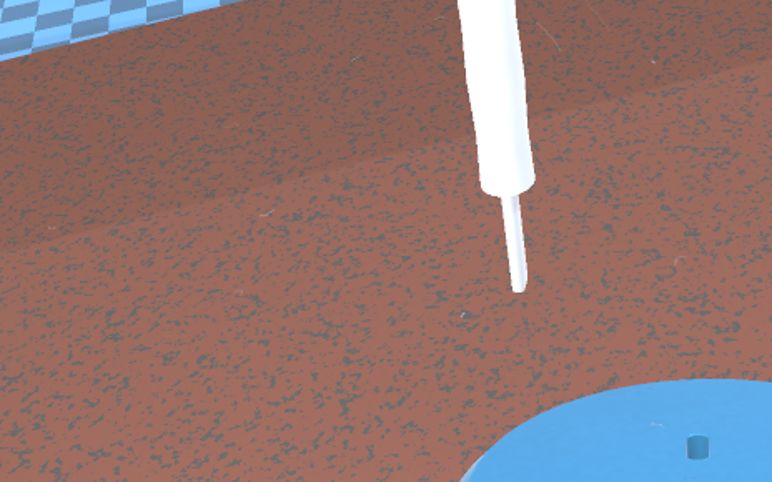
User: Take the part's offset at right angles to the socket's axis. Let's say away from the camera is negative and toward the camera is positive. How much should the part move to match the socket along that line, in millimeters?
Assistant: +28.3 mm

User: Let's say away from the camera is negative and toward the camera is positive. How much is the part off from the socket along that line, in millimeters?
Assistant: -28.3 mm

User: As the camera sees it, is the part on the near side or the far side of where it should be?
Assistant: the far side

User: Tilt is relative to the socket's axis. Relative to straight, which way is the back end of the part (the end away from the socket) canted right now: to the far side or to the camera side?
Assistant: Camera side

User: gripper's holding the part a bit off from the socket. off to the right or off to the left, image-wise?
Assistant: to the left

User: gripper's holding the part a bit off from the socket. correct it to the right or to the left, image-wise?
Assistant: to the right

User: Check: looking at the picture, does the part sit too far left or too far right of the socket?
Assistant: Too far left
